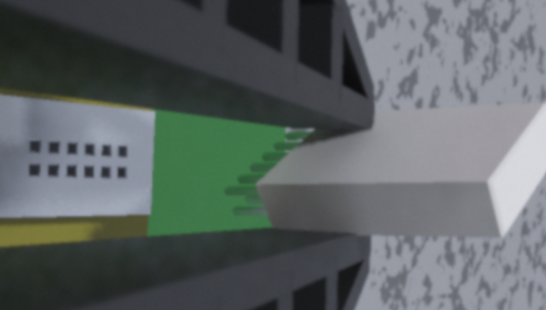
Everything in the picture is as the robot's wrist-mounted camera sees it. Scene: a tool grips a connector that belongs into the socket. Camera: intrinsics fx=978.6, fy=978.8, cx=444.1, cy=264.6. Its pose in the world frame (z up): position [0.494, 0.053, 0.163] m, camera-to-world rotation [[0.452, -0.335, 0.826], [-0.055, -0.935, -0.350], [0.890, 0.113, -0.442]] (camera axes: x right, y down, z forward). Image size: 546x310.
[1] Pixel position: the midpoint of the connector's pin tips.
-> (262, 172)
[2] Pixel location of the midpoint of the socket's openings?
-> (80, 160)
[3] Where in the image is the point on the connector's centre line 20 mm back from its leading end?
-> (415, 169)
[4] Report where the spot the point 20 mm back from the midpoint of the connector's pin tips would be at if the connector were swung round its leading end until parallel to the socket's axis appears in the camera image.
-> (416, 185)
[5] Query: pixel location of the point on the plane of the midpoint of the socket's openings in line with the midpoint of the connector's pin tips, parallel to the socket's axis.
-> (140, 161)
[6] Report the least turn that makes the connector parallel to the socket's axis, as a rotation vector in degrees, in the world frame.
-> [5, 0, 0]
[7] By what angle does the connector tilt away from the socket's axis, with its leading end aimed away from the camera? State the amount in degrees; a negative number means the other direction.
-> 1
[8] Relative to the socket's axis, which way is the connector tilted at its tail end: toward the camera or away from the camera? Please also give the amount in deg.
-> 1° toward
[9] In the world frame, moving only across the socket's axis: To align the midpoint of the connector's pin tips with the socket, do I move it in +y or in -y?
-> +y
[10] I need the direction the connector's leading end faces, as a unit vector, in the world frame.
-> [0.00, -0.09, -1.00]
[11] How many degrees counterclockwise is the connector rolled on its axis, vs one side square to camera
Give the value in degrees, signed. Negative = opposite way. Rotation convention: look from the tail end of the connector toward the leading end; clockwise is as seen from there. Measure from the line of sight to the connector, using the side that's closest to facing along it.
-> 29
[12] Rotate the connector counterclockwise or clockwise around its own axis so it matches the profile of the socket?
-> Clockwise
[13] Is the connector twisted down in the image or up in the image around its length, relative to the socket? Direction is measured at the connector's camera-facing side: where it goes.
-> Down
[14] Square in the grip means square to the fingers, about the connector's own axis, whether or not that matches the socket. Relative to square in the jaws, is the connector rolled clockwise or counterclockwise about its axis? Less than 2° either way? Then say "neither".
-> Counterclockwise
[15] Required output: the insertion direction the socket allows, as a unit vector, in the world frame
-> [0.00, 0.00, -1.00]
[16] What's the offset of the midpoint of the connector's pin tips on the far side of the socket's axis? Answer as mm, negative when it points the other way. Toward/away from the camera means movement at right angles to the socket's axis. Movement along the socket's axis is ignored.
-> 9.3
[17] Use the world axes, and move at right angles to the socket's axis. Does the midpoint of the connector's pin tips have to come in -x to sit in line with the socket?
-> Yes
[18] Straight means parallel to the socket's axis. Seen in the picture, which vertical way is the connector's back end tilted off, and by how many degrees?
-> Up, 5°
